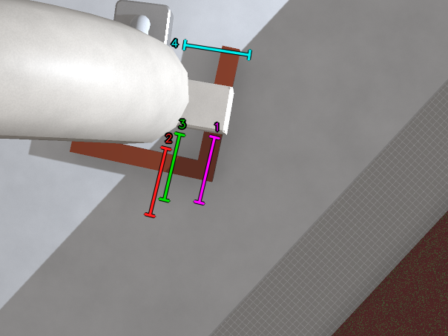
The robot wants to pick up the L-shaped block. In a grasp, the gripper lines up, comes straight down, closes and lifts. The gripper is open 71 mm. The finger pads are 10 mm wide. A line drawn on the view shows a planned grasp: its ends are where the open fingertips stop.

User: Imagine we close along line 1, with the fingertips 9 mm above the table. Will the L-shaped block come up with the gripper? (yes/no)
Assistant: no
